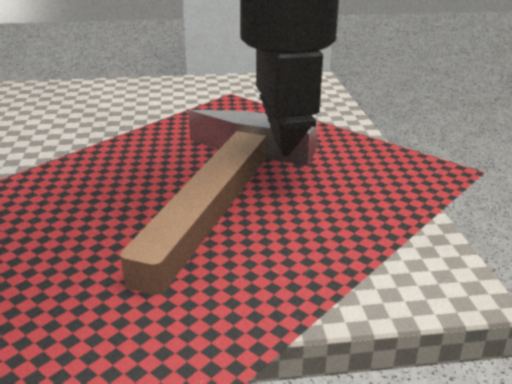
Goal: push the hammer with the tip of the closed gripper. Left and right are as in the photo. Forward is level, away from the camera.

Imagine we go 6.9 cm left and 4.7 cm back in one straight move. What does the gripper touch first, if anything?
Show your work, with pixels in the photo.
Path of the gripper's tip: (284, 153) to (199, 178)
Height above the table: 2.1 cm to 2.1 cm
After 3.0 cm, a finger hits the hammer at (249, 155).
Answer: The hammer
